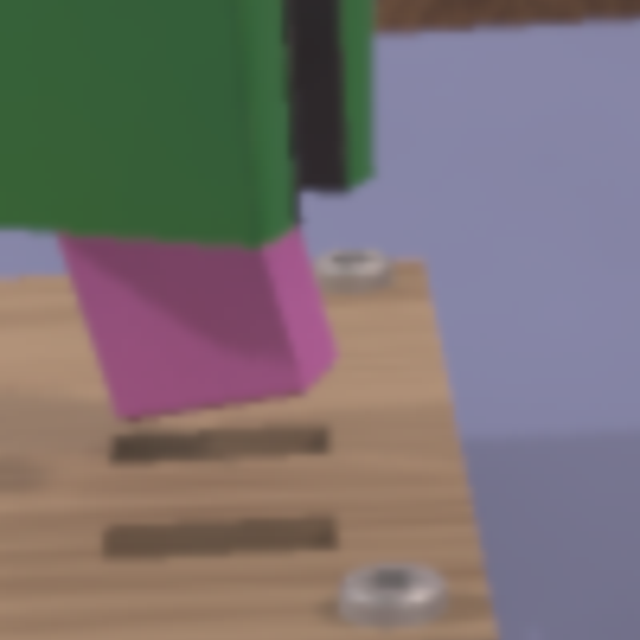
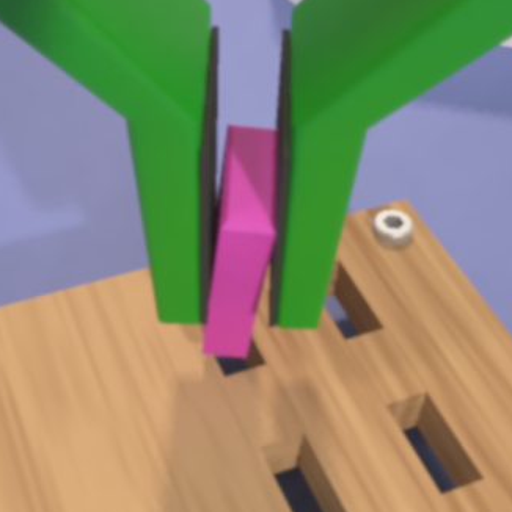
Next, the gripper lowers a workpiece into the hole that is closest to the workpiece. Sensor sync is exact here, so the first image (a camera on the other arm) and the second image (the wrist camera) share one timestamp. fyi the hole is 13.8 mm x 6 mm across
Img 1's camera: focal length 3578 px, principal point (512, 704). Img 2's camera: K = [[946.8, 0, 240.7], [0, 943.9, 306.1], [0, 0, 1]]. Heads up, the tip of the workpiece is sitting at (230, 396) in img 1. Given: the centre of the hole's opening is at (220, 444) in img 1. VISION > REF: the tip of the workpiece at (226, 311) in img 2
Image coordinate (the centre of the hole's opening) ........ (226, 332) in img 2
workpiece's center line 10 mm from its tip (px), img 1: (182, 247)
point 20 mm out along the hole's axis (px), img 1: (201, 134)
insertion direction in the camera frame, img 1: [0.03, 0.92, 0.39]
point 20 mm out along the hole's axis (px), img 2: (229, 223)
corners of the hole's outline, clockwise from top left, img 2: (187, 302), (227, 291), (266, 364), (224, 377)
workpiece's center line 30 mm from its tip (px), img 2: (251, 176)
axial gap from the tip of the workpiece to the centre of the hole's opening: 3.3 mm
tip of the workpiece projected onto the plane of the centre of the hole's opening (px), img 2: (225, 327)
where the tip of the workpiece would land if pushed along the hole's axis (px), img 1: (233, 445)

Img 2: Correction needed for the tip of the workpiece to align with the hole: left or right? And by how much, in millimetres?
0.0 mm

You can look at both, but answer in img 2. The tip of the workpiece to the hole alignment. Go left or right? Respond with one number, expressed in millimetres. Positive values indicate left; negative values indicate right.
0.0

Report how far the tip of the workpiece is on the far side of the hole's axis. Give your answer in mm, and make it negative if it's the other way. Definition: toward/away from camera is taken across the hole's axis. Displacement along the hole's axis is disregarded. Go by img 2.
0.9

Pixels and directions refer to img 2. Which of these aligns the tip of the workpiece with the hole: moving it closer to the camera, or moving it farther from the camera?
closer

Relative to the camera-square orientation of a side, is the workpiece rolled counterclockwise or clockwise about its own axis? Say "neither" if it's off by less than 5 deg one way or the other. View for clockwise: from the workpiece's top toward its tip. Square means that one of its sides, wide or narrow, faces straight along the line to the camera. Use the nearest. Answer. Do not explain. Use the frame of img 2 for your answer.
counterclockwise

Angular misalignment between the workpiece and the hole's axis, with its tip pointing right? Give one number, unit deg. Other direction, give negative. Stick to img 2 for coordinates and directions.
-4

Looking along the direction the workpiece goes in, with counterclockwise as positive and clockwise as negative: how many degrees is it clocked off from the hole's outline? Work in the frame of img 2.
-24°

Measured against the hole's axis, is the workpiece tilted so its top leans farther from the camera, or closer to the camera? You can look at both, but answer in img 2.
closer

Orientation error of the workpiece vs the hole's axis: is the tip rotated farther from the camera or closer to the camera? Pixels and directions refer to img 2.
farther

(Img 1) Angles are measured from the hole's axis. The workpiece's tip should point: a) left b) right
a

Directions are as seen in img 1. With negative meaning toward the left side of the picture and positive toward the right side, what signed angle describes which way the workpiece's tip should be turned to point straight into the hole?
-14°
